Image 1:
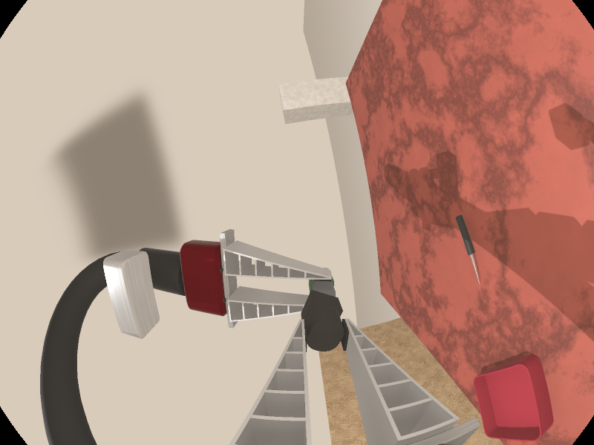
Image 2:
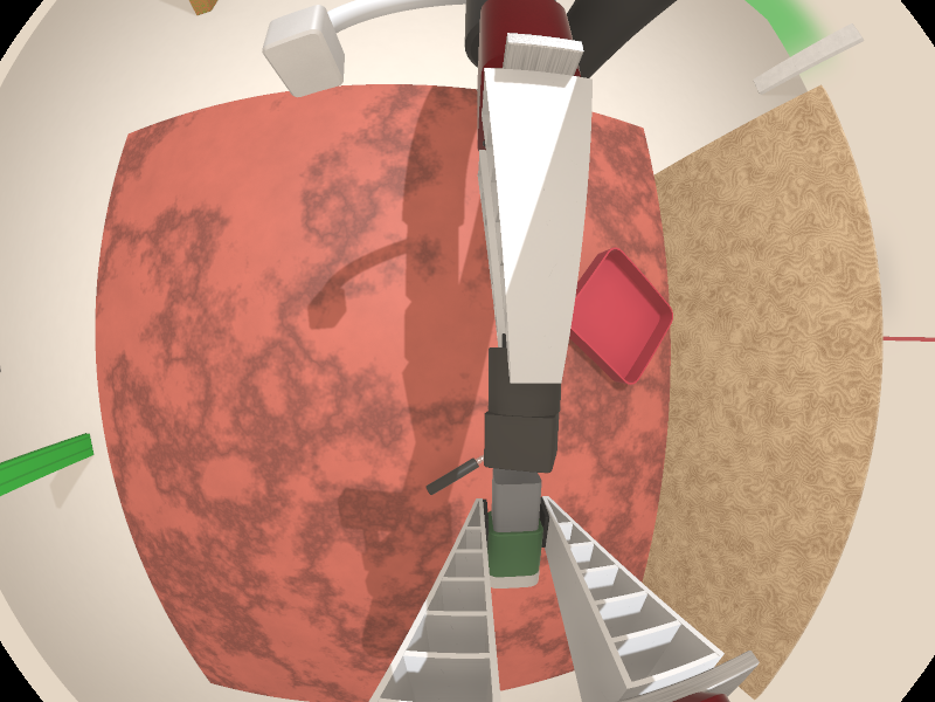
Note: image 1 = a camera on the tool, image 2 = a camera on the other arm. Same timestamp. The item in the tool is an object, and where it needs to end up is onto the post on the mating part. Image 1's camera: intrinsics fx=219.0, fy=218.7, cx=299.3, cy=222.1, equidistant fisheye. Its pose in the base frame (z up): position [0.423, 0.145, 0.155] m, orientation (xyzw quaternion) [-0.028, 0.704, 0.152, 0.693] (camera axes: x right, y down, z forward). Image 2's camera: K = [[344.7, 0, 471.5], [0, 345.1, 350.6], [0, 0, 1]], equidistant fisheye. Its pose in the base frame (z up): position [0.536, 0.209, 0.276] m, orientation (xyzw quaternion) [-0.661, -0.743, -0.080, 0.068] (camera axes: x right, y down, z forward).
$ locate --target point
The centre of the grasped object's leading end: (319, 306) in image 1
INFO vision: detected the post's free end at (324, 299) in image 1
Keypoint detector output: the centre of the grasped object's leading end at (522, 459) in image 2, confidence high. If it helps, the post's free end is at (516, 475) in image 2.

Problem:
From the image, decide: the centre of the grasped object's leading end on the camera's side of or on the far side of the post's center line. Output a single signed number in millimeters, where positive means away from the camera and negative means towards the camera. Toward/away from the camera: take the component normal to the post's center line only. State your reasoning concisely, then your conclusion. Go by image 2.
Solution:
Image 2: leading end at (522, 459), post at (516, 475)
Image 1: leading end at (319, 306), post at (324, 299)
Let g be the gap along the axis, d the offset away from image 2's camera, and s the offset to the right in image 2
s ≈ 2.4 mm
In image 2 it looks 6.4 mm out along the axis: 0.92 g + 0.39 d = 6.4
In image 1 it looks -5.4 mm across the axis (right is positive): 0.91 d - 0.41 s = -5.4
Solving: g = 9.0 mm, d = -4.9 mm
So: -4.9
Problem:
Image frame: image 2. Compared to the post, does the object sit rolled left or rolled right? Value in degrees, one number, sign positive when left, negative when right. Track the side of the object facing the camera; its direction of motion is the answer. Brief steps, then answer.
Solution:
Across its leading end, its midline runs from (491, 456) to (554, 461)
Matched to the post, that would run from (490, 460) to (553, 458)
So it's rolled about 19° left
So: 19
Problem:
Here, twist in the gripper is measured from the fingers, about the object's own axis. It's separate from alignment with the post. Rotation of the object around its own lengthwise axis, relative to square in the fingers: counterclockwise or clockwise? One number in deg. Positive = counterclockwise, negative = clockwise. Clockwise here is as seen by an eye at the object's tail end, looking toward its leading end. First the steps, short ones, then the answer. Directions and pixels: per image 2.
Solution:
Across its leading end, its midline runs from (491, 456) to (554, 461)
Square in the fingers, that would run from (490, 460) to (553, 458)
So it's rolled about 19° clockwise
So: -19
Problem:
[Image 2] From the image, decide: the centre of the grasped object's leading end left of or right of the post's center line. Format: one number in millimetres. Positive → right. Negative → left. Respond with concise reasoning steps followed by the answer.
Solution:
Leading end at (522, 459), post at (516, 475)
Gap along the axis ≈ 9.0 mm
Pushed straight on, it lands at (521, 479)
Its miss has a component of 5.8 px right
Scale that way ≈ 2.41 px/mm
Offset = 5.8 / 2.41 = 2.4 mm
So: 2.4
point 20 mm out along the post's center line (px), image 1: (327, 310)
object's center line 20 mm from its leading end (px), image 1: (322, 318)
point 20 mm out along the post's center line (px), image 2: (517, 430)
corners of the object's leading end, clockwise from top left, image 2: (499, 447), (557, 451), (551, 473), (482, 467)
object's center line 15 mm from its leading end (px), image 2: (524, 423)
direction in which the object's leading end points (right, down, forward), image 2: [0.00, 1.00, 0.04]
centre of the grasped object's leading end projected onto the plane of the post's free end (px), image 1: (318, 301)
